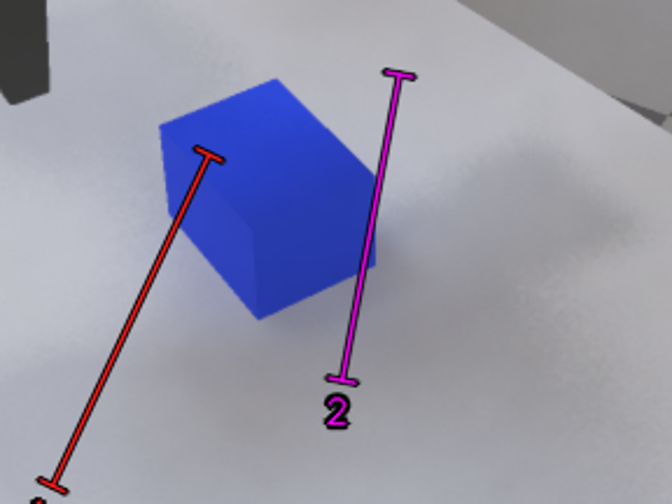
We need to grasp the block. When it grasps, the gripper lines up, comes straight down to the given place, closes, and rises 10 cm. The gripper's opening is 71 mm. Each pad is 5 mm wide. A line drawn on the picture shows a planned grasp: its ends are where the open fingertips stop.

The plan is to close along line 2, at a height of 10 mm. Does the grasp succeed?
No.
